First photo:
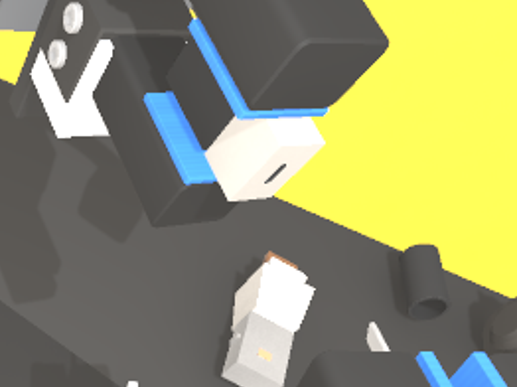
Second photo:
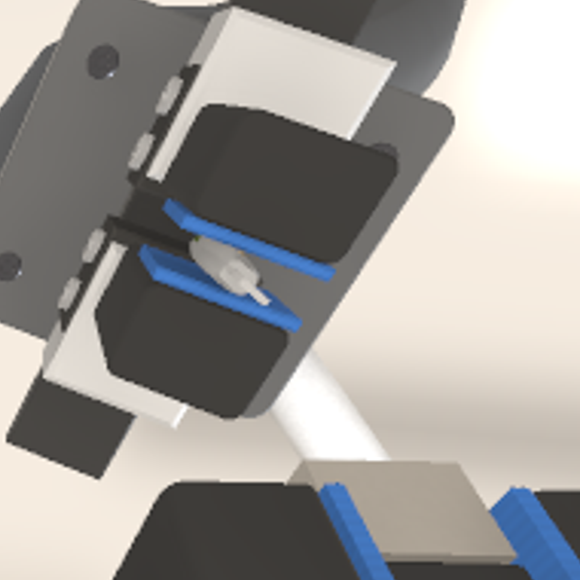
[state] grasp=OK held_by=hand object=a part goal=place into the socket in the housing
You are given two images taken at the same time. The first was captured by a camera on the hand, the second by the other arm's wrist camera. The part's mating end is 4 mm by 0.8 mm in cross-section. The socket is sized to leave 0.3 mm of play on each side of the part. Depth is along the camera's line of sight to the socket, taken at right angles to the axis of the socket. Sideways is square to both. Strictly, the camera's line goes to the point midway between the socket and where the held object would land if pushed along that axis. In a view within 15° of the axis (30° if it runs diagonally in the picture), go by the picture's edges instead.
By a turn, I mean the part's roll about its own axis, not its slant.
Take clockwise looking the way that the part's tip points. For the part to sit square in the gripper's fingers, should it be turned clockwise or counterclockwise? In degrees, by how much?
clockwise, 19 degrees
